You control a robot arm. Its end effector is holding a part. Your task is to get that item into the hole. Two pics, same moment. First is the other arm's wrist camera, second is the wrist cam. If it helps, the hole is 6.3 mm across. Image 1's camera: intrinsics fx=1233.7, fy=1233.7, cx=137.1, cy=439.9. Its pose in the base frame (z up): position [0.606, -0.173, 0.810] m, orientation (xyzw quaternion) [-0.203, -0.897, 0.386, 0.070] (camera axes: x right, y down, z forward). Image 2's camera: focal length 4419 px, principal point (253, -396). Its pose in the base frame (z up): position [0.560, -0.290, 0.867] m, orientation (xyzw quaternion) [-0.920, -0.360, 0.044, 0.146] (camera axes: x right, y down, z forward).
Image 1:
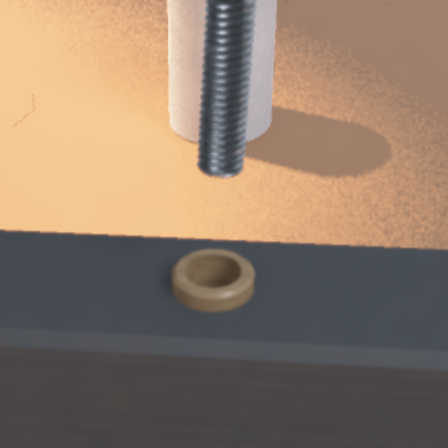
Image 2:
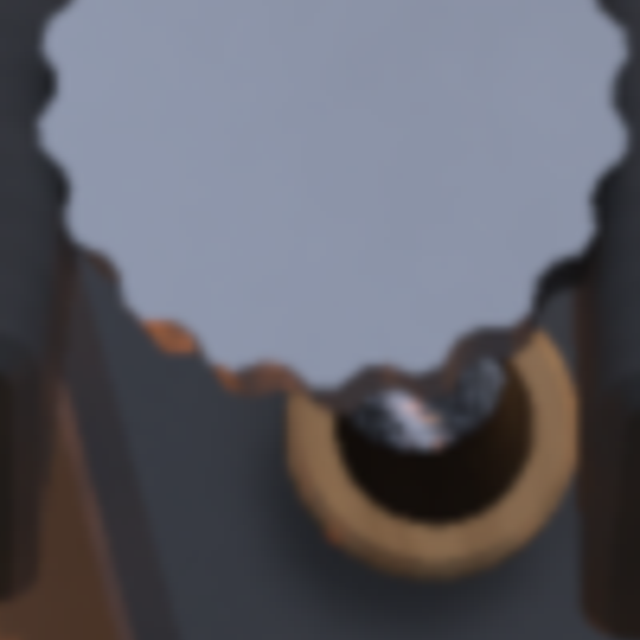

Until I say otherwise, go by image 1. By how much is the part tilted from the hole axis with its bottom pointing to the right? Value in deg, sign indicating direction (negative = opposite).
-3

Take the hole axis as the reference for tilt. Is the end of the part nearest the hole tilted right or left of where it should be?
left

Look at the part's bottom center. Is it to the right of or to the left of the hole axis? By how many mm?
1 mm right

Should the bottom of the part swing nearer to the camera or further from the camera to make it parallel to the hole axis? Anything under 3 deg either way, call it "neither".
Further

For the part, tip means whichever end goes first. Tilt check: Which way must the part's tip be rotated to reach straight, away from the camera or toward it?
The tip must be rotated 6° away from the camera.

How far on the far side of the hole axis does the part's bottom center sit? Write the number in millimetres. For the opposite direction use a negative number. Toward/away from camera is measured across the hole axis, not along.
1

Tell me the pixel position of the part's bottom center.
(220, 168)

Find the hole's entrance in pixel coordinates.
(213, 270)

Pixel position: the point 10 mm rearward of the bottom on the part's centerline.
(226, 75)

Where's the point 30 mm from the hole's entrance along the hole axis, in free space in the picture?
(216, 8)

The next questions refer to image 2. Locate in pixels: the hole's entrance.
(433, 423)

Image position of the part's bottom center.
(418, 362)

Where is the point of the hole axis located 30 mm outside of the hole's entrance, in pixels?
(510, 270)

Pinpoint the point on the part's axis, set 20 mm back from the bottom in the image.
(380, 240)

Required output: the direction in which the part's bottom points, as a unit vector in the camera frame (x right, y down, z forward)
[0.08, 0.31, 0.95]

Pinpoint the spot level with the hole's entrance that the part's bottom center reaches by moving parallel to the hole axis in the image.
(394, 416)

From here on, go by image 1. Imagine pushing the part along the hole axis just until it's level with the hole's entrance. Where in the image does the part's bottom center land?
(218, 265)
